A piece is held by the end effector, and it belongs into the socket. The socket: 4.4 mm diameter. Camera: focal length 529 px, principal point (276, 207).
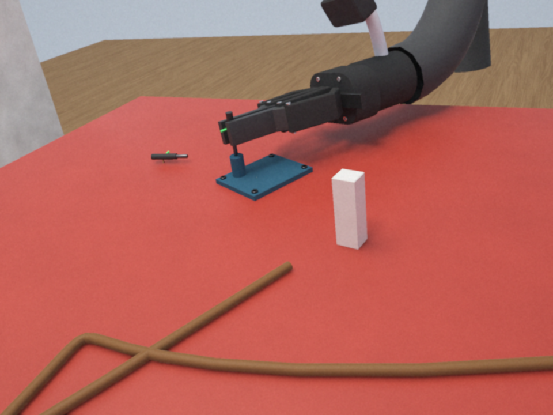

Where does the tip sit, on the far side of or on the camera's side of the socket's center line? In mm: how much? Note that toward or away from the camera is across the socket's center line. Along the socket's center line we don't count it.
Hard to tell from this view: probably between 5.0 mm to the camera's side and 6.0 mm to the far side. I'd look again from closer, or from another side.
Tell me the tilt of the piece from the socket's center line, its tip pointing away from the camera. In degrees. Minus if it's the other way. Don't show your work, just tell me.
0
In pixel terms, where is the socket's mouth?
(236, 155)
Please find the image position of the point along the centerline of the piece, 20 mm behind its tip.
(232, 133)
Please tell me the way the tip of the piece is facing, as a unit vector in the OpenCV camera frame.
[0.12, 0.87, 0.48]
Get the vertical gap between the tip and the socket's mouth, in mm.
1.5
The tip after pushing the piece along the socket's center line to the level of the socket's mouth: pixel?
(236, 155)
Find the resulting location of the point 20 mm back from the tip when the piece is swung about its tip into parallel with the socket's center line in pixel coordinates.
(232, 133)
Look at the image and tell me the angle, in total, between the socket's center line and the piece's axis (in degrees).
0
